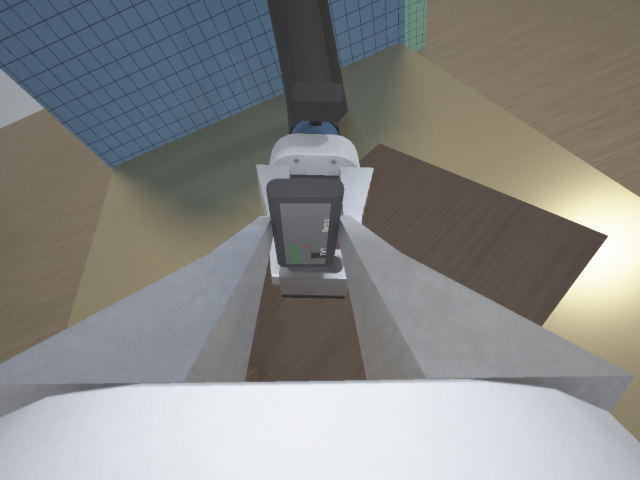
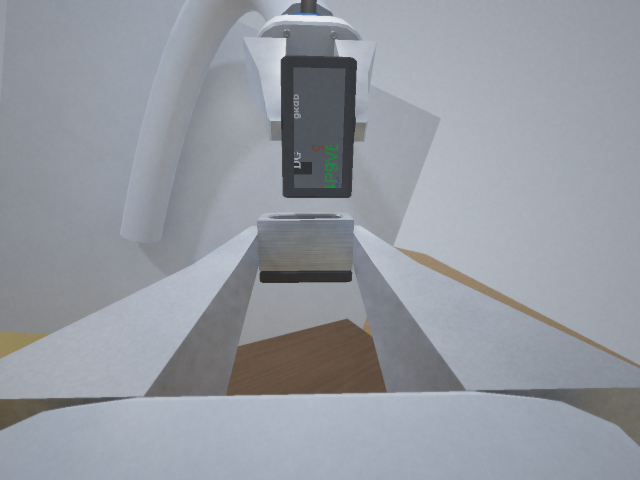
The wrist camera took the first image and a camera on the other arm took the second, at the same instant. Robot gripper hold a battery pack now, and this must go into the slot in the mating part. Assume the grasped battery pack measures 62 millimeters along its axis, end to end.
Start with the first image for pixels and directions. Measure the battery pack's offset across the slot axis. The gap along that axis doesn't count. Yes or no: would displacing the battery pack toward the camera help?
No
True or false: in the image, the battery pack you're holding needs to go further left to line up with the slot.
False
